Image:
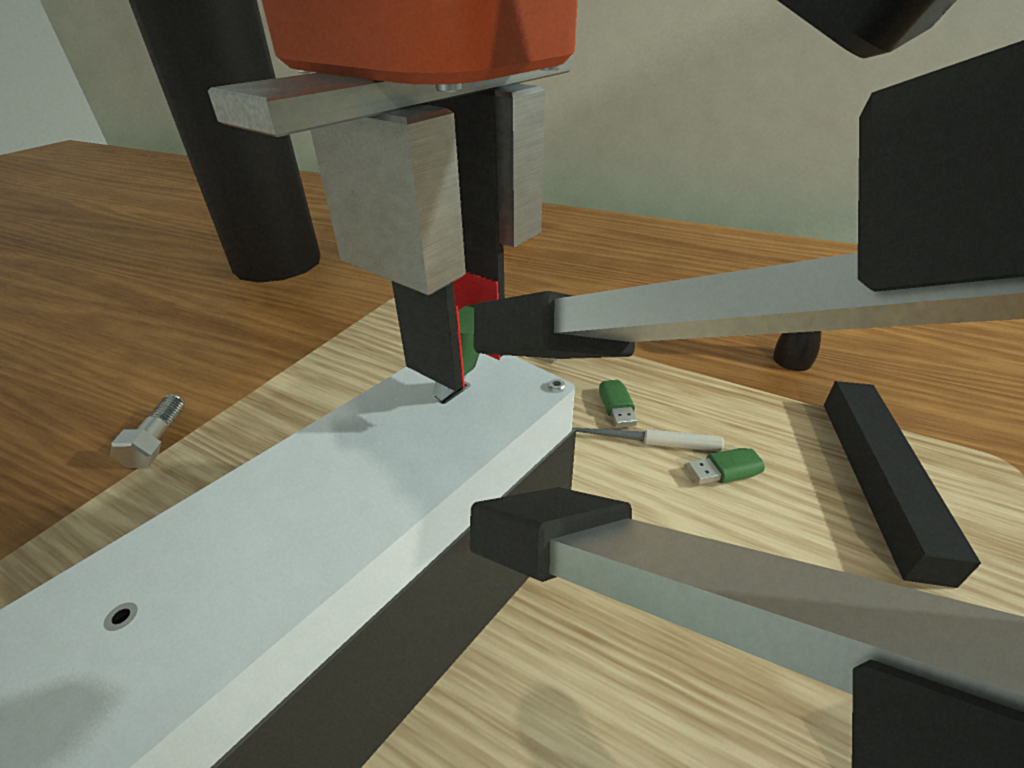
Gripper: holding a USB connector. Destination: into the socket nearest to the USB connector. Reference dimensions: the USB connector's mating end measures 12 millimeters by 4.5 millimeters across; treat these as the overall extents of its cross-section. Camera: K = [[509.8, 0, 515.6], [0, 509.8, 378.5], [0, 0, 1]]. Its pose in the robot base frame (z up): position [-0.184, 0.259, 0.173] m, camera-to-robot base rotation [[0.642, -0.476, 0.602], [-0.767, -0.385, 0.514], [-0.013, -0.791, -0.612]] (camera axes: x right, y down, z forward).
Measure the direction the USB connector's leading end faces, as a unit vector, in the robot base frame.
[0.00, 0.37, -0.93]
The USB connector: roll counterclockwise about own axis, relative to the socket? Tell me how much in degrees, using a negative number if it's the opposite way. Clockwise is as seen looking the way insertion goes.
+3
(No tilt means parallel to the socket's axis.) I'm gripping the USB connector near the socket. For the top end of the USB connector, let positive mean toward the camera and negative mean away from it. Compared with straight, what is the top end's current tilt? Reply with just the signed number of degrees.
17
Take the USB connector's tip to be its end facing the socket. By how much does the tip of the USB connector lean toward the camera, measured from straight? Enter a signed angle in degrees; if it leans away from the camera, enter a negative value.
-17°
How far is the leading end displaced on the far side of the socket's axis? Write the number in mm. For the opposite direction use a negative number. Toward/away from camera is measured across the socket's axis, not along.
-0.6
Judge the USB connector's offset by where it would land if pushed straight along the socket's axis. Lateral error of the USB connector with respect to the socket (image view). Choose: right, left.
Left
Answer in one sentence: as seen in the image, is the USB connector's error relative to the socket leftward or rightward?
Its error is leftward.
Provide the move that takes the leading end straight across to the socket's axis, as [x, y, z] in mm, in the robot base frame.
[1.1, -0.2, 0.0]
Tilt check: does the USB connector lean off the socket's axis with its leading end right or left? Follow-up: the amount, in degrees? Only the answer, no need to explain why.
14° left
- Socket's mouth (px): (451, 390)
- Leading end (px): (448, 388)
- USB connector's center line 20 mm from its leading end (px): (458, 352)
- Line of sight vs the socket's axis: 51°
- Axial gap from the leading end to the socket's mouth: 1.9 mm
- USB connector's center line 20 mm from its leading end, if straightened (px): (442, 341)
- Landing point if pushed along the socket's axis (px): (448, 392)
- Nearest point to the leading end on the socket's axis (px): (450, 386)
